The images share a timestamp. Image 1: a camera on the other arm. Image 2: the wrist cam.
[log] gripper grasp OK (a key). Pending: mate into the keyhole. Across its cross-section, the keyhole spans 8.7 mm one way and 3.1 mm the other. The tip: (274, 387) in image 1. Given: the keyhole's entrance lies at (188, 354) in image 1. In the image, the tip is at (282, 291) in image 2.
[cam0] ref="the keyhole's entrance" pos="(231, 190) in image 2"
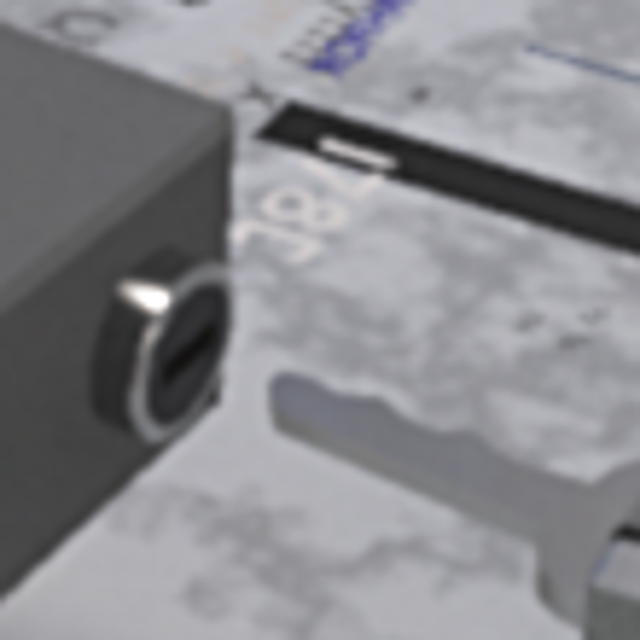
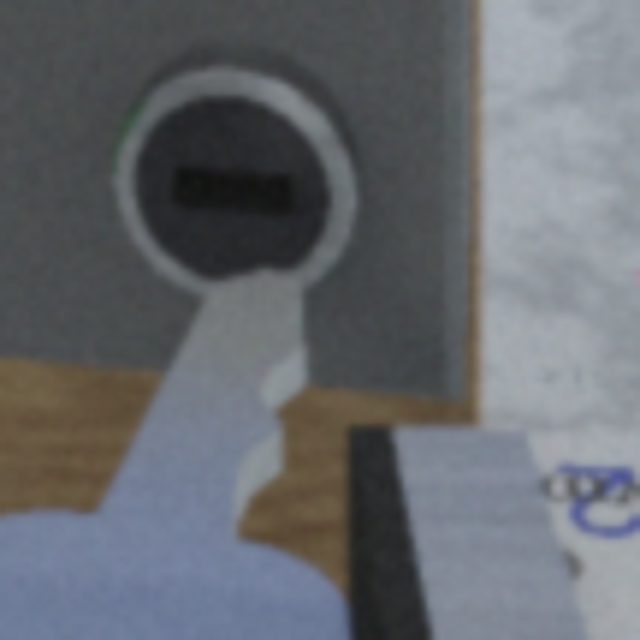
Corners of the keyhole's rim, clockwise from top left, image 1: (162, 363), (214, 318), (212, 345), (161, 390)
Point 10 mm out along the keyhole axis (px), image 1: (280, 391)
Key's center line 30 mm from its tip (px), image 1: (548, 505)
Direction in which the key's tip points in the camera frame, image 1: [-0.81, -0.30, 0.50]
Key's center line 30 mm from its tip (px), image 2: (177, 534)
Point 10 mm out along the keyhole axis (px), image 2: (212, 259)
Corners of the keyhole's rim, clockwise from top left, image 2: (170, 165), (291, 174), (292, 216), (171, 206)
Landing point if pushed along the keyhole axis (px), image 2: (292, 242)
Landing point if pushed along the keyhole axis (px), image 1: (212, 362)
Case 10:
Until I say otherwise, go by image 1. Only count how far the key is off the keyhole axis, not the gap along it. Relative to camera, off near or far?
Far
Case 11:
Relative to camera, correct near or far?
Near
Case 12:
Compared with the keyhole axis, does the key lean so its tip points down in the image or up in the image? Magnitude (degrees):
Up, 1.1°
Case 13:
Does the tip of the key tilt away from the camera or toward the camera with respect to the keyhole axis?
Away
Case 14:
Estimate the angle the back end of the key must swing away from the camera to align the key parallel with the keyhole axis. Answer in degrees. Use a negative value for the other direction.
6.1
